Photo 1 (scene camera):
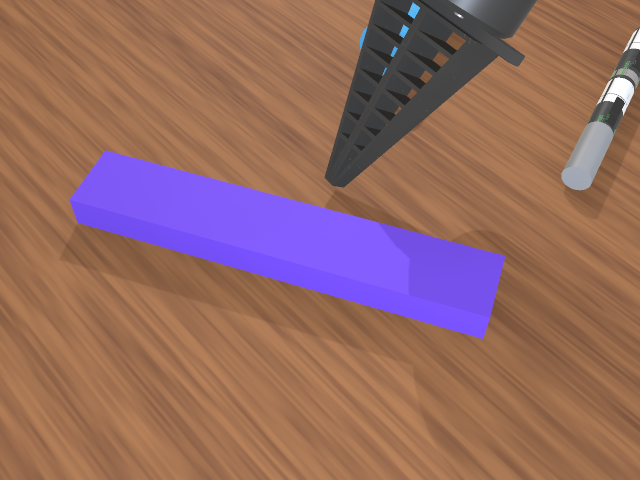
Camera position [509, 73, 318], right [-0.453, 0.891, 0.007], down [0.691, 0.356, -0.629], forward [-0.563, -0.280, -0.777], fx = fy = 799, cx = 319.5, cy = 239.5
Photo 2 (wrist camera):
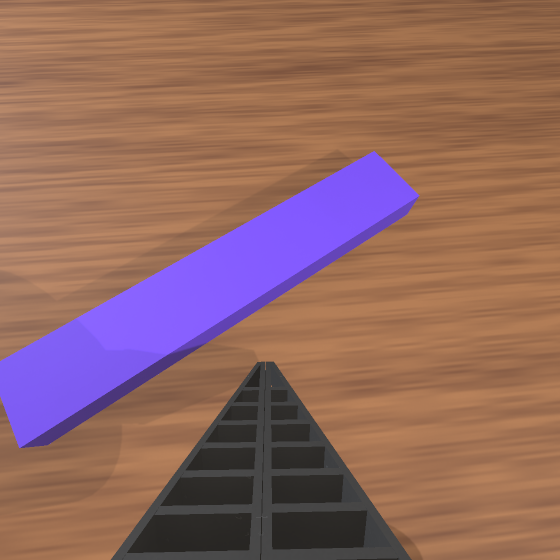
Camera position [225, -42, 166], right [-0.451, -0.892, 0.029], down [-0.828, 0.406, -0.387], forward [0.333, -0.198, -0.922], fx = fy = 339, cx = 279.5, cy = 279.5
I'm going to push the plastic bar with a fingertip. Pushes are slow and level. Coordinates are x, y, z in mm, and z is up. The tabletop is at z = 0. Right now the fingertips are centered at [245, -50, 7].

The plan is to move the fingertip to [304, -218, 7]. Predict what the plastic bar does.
It slides along with almost no turn.

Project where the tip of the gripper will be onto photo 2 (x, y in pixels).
[468, 158]
